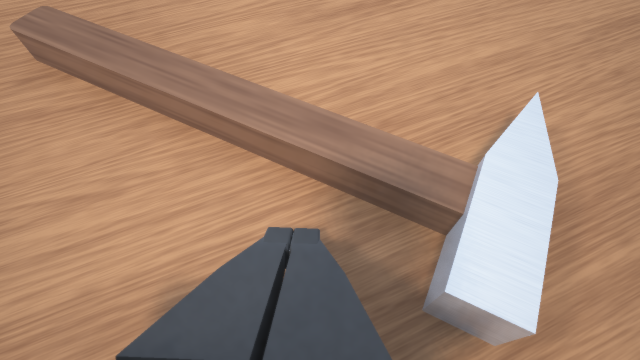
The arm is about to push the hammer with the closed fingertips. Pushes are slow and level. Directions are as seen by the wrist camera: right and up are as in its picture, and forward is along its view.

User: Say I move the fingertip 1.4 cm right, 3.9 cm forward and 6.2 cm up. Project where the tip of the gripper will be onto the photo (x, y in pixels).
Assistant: [329, 94]

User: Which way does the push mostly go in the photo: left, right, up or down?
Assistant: up

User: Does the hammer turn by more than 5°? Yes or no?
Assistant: Yes
